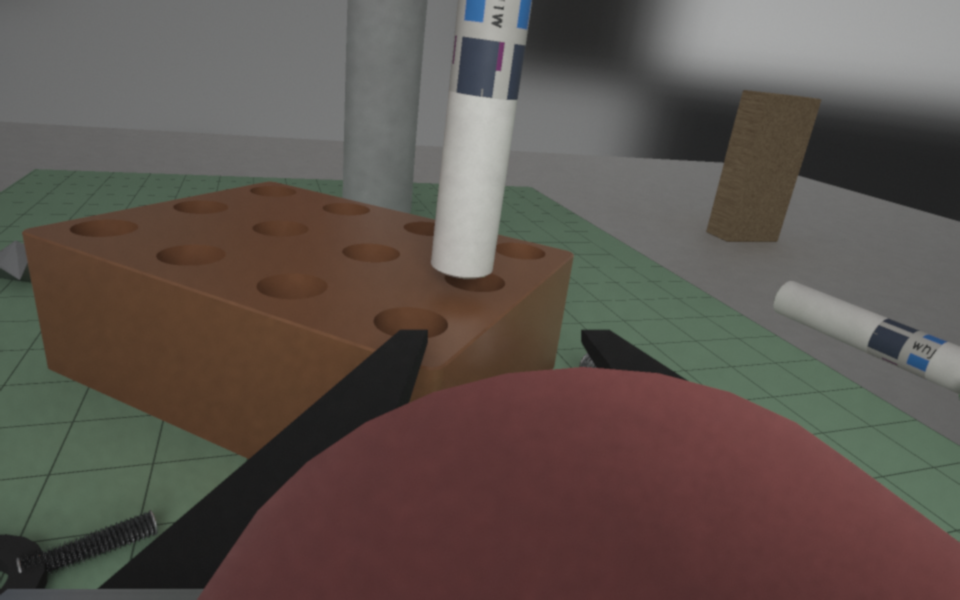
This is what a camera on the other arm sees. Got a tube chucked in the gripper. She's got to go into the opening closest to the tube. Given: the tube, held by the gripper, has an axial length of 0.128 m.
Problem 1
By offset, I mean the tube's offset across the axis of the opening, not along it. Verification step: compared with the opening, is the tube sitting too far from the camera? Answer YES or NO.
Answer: NO
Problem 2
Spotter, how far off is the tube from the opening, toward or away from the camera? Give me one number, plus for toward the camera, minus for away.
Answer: +8.8 mm
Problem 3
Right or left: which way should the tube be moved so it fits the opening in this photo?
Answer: right
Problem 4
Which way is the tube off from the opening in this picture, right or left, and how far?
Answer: Left, 5.7 mm
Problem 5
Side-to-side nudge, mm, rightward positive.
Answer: 5.7 mm
